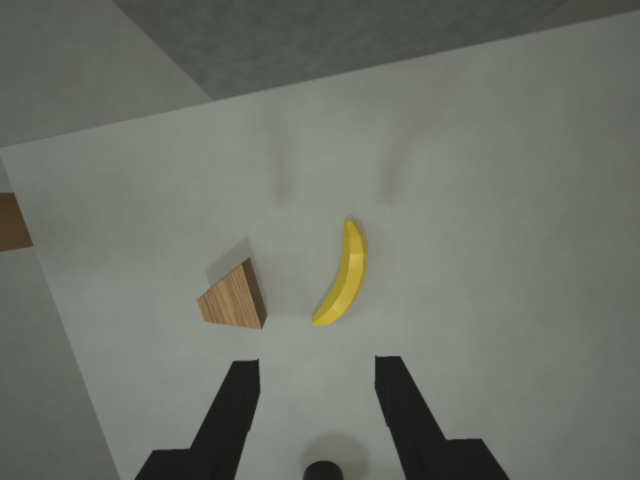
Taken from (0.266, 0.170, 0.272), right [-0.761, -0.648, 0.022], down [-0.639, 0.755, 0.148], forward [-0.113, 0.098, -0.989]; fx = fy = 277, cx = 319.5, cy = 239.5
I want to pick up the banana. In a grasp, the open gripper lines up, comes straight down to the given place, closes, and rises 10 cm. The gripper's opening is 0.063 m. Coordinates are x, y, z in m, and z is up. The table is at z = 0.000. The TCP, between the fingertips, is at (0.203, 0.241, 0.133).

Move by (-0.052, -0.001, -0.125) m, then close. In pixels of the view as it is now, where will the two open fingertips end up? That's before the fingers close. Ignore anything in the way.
(324, 326) and (386, 324)

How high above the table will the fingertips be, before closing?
0.008 m

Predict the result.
A finger hits the banana on the way in.
